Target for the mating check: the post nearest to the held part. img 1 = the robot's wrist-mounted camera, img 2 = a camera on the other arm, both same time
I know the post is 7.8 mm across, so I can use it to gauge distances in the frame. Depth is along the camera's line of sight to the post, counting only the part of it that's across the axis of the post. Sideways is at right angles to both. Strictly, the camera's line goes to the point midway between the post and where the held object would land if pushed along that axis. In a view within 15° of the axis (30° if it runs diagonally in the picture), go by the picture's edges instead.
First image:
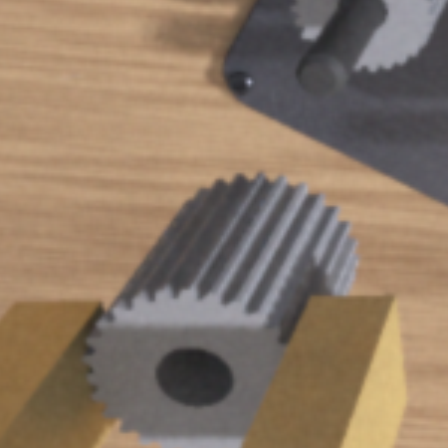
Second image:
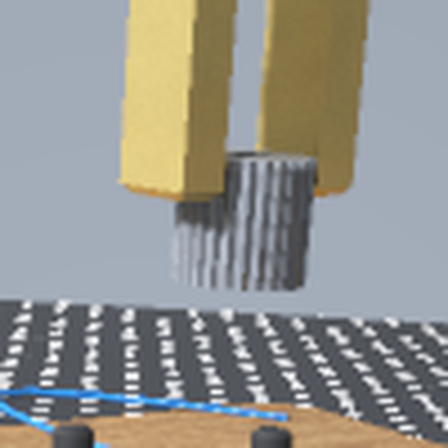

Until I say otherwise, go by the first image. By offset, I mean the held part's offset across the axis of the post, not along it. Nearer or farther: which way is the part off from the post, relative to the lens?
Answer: Farther
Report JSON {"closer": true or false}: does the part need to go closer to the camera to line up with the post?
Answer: {"closer": true}
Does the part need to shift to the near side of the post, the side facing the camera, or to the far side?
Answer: near
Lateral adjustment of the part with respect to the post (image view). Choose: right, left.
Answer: Left
